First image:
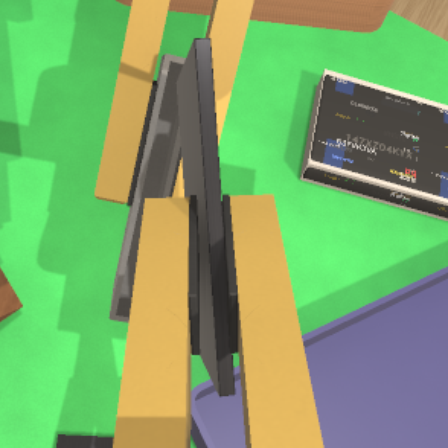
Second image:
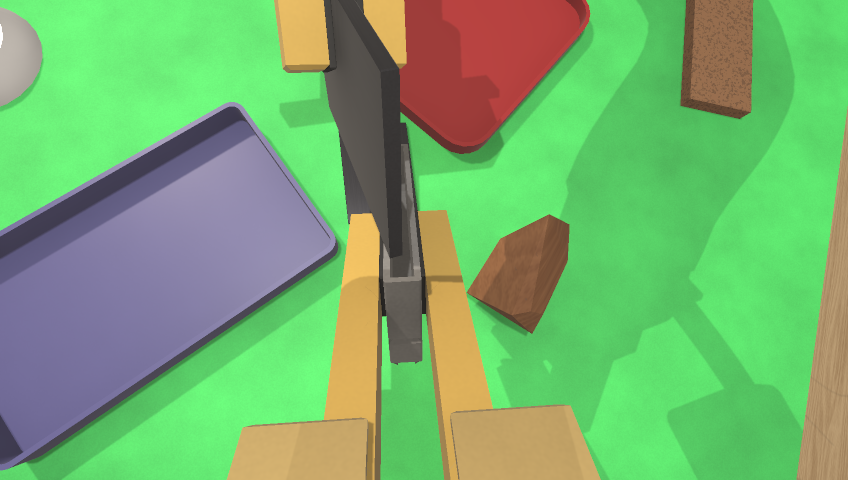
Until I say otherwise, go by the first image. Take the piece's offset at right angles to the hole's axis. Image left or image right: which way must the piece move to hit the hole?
Image left

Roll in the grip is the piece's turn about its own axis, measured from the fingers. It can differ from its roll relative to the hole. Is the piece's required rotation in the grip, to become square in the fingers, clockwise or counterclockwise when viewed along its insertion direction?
Clockwise

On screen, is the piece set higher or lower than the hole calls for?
lower

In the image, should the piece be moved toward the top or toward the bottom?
Top

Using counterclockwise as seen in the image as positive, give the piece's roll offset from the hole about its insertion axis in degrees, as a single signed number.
16

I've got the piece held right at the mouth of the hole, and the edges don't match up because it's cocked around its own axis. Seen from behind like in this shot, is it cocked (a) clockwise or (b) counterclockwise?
b

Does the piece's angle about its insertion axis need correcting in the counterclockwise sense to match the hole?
No.

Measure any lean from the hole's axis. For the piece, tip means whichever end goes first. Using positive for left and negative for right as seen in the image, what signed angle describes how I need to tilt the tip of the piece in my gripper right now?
-2°

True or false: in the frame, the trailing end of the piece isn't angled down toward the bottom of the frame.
True

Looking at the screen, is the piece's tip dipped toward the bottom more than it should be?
Yes
